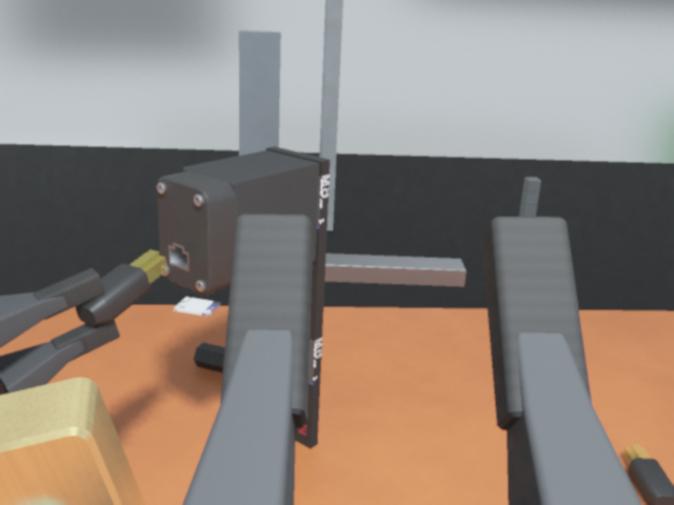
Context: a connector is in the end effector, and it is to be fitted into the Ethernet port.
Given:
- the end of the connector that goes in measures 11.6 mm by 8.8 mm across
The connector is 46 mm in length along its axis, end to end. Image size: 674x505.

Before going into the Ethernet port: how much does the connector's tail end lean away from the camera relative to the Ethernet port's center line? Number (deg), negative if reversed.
-4

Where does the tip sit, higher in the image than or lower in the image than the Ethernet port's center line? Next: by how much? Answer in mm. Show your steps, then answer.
Tip at (157, 260), Ethernet port at (178, 258)
Gap along the axis ≈ 10.3 mm
Pushed straight in, it lands at (175, 255)
Its miss has a component of 4.4 px up in the image
Scale that way ≈ 2.11 px/mm
Offset = 4.4 / 2.11 = 2.1 mm
Answer: 2.1 mm higher

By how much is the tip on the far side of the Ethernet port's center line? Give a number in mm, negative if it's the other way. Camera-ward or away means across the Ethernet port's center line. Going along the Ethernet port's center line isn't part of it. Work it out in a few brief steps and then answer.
Tip at (157, 260), Ethernet port at (178, 258)
Gap along the axis ≈ 10.3 mm
Pushed straight in, it lands at (175, 255)
Its miss has a component of 2.6 px farther from the camera
Scale that way ≈ 1.24 px/mm
Offset = 2.6 / 1.24 = 2.1 mm
Answer: 2.1

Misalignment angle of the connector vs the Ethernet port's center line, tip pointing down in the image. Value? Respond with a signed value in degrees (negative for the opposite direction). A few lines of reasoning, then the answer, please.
Tip at (157, 260)
30 mm back along its center line: (112, 295)
If it were straight, that would be at (101, 278)
The difference has a component of 19.6 px down in the image
At about 2.3 px/mm, that's 19.6 / 2.3 = 8.5 mm
Its tail end leans asin(8.5 / 30) = 16° that way, so its tip points up in the image
Answer: -16
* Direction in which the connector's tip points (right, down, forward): [0.47, -0.49, 0.73]
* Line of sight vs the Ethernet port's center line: 55°
